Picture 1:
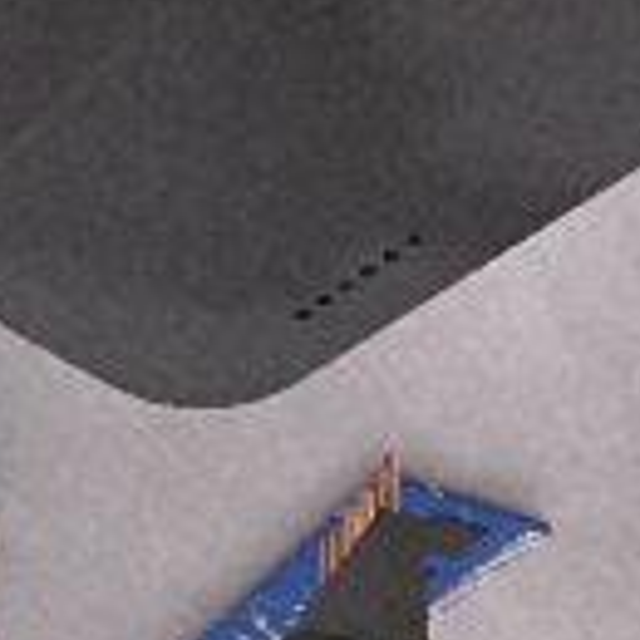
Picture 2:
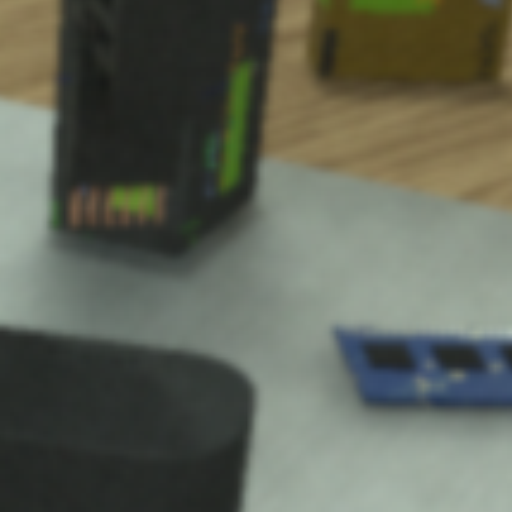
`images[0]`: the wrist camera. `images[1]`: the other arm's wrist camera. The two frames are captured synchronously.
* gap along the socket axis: 22.0 mm
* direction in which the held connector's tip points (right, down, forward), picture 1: [-0.02, -0.87, 0.50]
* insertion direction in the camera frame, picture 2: [-0.04, 0.83, 0.55]
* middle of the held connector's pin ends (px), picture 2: [116, 222]
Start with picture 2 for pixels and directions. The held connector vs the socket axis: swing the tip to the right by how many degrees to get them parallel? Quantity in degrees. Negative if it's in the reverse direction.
1
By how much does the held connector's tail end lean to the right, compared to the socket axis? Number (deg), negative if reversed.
1
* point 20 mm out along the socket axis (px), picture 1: [380, 470]
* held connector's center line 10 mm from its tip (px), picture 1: [358, 608]
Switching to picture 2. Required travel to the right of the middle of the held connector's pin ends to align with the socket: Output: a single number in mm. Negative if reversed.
-2.1
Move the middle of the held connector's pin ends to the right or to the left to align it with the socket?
left
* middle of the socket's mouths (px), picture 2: [93, 356]
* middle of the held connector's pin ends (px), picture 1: [358, 500]
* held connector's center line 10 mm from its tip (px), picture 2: [122, 159]
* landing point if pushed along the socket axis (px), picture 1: [335, 289]
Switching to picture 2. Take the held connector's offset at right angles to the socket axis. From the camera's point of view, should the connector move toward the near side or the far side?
Toward the far side.
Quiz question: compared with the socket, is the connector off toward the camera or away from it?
Toward it
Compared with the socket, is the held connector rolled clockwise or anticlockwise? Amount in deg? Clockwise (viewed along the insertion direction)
26° anticlockwise
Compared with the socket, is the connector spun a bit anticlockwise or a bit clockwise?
anticlockwise
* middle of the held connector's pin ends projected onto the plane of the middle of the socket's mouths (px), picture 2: [106, 359]
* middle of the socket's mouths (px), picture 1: [358, 279]
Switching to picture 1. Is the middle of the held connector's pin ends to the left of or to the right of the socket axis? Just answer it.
left
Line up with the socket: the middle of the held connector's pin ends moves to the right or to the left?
right
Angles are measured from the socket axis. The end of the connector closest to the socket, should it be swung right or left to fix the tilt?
It should be swung left.
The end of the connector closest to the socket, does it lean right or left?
It leans right.
